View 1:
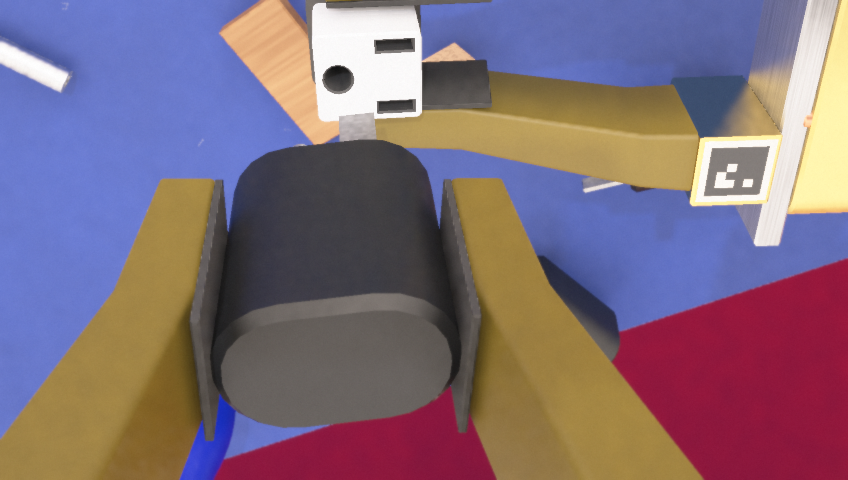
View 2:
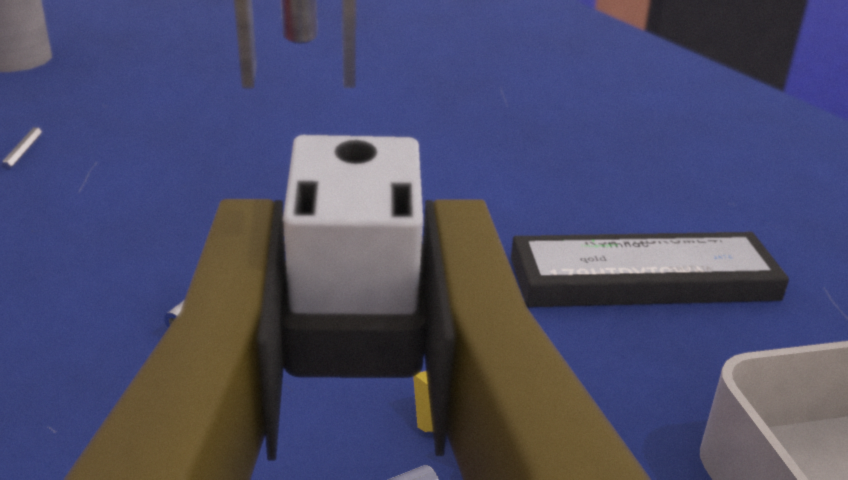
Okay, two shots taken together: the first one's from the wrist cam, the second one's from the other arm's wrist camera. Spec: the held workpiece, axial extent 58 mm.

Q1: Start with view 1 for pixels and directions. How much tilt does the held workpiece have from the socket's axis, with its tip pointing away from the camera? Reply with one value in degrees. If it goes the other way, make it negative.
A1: 0
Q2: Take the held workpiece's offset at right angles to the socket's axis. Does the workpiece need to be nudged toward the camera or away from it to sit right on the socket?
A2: Toward it
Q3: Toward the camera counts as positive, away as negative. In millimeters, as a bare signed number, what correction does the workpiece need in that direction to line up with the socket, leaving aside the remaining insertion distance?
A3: 7.5
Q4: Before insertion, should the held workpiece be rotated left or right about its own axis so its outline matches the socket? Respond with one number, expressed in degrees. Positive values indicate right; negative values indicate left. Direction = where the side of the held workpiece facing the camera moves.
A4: 4
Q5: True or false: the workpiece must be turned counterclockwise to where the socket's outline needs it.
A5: False
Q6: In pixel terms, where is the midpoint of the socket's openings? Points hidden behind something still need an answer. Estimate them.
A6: [368, 78]
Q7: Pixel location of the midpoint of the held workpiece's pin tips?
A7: [332, 150]
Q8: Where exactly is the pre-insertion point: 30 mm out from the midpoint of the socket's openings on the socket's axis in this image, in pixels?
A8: [377, 157]
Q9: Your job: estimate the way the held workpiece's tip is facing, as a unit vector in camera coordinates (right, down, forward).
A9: [-0.09, -0.59, 0.80]
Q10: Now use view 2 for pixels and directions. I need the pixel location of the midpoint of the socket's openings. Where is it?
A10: [354, 176]
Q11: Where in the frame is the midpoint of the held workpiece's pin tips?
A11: [299, 58]
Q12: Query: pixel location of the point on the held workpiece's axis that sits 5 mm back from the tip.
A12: [298, 23]
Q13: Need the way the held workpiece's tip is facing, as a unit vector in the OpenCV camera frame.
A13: [-0.05, 0.76, 0.64]
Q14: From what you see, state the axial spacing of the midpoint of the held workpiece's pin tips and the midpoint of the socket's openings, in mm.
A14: 13.7 mm
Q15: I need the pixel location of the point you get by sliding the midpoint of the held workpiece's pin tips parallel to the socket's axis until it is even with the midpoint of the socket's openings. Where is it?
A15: [303, 143]
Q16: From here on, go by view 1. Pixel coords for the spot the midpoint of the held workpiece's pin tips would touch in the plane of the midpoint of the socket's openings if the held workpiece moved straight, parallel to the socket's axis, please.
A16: [332, 115]
